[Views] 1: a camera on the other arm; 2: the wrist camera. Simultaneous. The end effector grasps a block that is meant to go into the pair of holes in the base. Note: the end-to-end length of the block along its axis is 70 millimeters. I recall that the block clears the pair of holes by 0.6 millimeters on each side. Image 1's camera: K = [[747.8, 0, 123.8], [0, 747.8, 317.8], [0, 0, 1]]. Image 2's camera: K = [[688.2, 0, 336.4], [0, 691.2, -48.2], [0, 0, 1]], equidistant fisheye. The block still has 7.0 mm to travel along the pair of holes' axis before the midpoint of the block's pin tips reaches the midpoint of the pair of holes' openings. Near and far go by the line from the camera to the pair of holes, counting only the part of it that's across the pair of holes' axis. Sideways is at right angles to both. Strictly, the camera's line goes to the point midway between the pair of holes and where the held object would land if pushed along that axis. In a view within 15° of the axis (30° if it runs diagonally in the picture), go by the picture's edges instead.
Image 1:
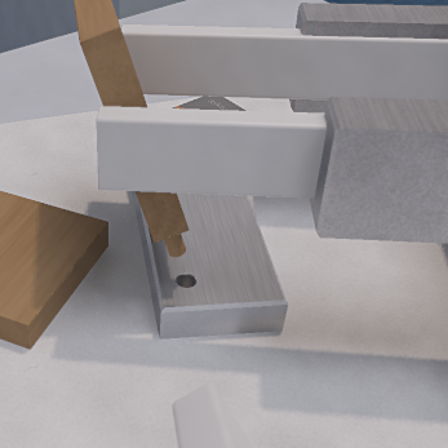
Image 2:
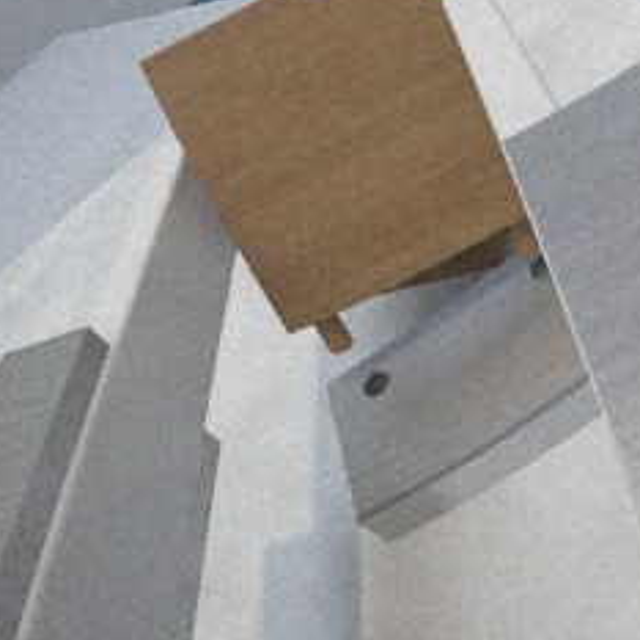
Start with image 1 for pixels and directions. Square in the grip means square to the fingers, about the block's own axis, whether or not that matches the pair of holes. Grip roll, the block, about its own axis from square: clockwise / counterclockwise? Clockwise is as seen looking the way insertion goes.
Counterclockwise
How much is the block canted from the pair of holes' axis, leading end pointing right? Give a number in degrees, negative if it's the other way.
20
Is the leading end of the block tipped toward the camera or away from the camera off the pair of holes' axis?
Toward
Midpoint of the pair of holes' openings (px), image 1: (176, 238)
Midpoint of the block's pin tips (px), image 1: (168, 221)
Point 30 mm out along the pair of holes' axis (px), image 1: (181, 161)
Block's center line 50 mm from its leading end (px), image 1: (118, 78)
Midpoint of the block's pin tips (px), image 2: (437, 303)
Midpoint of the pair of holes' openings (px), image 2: (459, 328)
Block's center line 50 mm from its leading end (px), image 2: (320, 89)
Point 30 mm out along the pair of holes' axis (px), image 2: (375, 246)
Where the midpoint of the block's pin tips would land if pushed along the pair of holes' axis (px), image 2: (455, 320)
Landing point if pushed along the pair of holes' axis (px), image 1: (167, 238)
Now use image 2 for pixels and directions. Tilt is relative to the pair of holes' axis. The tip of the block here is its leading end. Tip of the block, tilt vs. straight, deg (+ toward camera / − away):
16°
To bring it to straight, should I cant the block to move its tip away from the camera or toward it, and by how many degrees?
Tip away from the camera, 16°
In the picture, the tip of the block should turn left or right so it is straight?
right
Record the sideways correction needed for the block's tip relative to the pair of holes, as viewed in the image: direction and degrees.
Right, 14°
